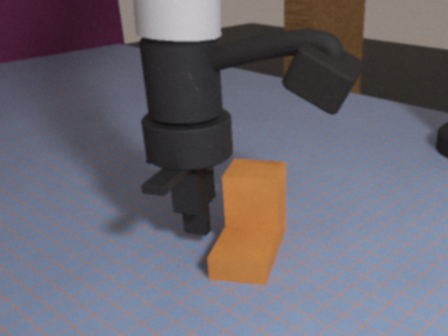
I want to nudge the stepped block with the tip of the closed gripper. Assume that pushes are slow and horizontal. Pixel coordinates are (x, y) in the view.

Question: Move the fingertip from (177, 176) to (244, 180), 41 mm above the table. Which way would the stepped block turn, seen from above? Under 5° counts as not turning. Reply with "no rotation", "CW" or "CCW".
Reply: CW
